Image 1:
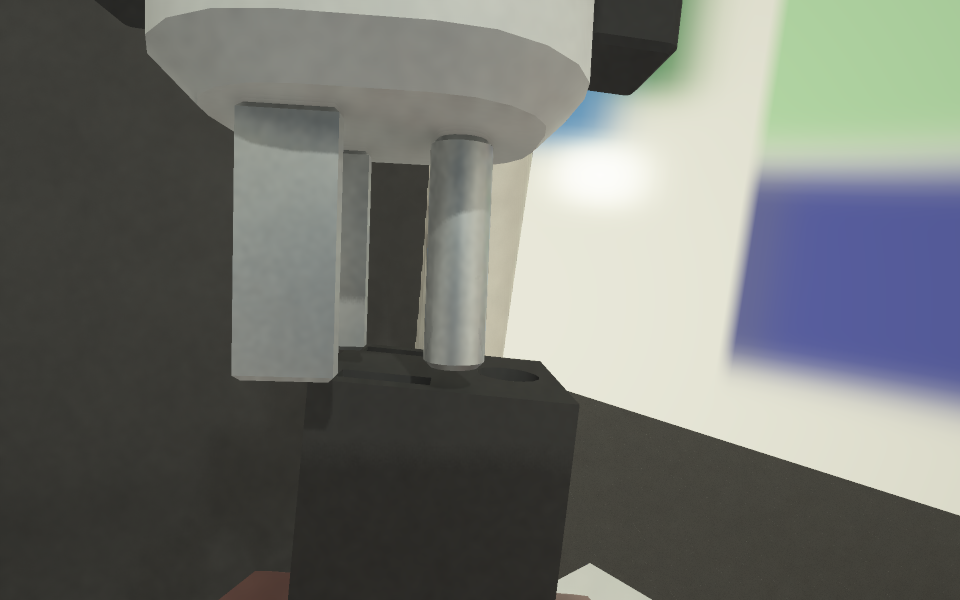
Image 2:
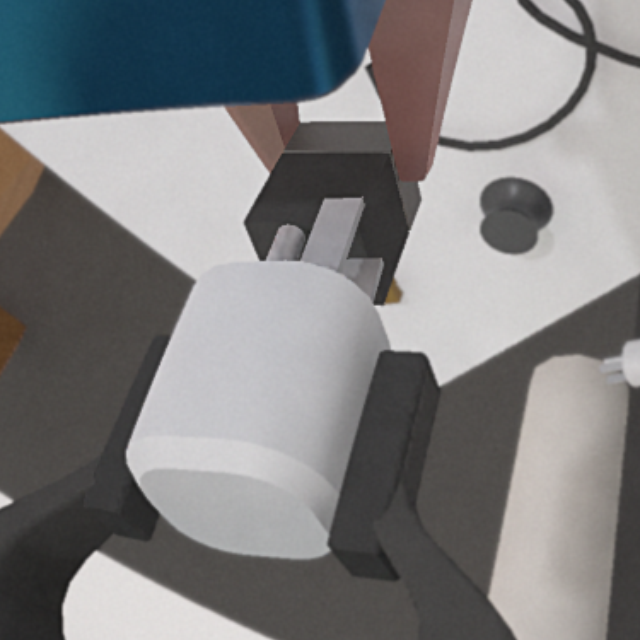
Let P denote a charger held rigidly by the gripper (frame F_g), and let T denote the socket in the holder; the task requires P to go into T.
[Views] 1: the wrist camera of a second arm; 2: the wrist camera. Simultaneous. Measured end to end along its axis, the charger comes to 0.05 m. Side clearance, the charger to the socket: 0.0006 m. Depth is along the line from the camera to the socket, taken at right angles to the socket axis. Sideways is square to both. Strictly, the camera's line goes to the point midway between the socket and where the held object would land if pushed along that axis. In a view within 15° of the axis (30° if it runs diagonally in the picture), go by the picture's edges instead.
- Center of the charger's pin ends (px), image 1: [378, 363]
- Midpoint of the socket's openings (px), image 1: [447, 368]
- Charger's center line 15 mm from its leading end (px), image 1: [384, 168]
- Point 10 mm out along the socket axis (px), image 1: [458, 264]
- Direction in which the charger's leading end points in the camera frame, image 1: [-0.04, 1.00, 0.07]
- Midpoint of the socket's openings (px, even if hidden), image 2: [313, 265]
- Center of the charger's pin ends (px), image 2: [325, 232]
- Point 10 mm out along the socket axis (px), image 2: [294, 309]
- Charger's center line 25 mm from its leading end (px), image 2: [282, 355]
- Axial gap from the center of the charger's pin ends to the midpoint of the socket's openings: 2 mm
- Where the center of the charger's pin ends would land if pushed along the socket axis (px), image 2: [328, 225]
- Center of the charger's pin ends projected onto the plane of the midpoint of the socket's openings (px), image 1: [376, 384]
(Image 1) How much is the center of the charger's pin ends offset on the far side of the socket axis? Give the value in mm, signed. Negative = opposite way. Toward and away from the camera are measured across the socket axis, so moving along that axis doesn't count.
-9
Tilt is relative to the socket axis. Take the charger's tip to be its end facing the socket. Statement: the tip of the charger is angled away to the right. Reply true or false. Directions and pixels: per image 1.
true
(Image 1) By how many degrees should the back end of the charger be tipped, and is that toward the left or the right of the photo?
4°, toward the right.
